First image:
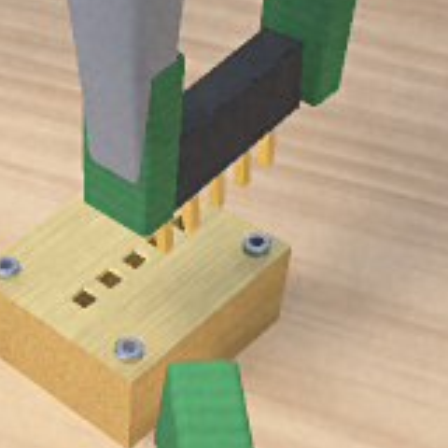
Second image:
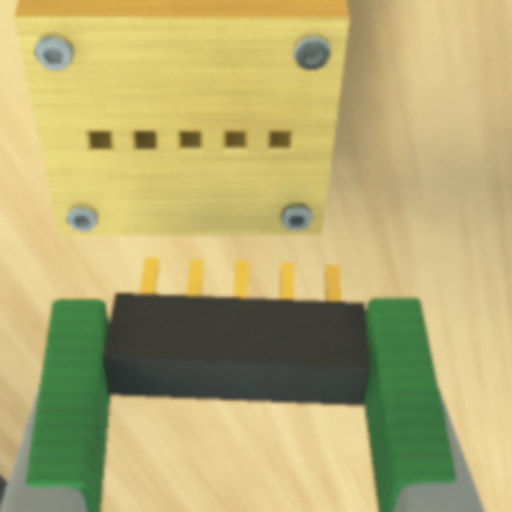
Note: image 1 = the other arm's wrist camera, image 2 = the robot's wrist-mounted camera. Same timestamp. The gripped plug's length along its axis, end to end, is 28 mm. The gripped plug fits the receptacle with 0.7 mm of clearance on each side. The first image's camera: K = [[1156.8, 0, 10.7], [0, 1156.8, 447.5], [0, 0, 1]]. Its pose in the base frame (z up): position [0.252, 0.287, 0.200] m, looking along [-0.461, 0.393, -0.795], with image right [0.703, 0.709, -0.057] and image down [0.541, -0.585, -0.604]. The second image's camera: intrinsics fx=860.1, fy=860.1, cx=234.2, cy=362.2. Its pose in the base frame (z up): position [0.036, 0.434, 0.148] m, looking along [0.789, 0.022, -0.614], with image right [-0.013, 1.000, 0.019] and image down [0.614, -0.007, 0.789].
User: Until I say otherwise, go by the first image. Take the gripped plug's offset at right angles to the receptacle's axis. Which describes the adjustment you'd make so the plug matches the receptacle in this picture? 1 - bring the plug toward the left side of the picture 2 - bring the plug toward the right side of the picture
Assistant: 1
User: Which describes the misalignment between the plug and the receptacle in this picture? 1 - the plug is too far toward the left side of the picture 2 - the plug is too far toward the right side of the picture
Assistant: 2
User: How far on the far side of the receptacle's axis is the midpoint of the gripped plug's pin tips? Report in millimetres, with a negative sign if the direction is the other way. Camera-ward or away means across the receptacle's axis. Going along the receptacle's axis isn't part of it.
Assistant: -1.2
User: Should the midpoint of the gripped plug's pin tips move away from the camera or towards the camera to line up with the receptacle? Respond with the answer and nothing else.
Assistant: away
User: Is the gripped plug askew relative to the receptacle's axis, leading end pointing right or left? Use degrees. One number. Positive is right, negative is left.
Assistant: 6
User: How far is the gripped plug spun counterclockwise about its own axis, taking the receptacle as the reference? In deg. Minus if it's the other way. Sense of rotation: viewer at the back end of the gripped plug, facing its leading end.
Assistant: 0
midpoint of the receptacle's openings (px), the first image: [134, 258]
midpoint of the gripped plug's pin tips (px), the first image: [216, 203]
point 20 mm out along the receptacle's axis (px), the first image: [137, 186]
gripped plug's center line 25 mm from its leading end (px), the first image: [215, 100]
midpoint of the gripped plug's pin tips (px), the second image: [241, 265]
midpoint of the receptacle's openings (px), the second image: [190, 141]
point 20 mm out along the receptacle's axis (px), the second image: [189, 218]
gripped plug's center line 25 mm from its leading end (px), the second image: [236, 370]
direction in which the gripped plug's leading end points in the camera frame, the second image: [0.04, -0.74, 0.67]
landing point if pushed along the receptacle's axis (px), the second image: [239, 199]
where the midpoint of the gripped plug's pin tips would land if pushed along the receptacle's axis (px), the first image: [210, 266]
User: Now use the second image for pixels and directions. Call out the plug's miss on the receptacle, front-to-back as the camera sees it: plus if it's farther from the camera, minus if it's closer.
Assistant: +13.6 mm
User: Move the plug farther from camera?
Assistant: No
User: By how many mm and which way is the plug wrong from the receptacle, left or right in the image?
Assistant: 8.9 mm right
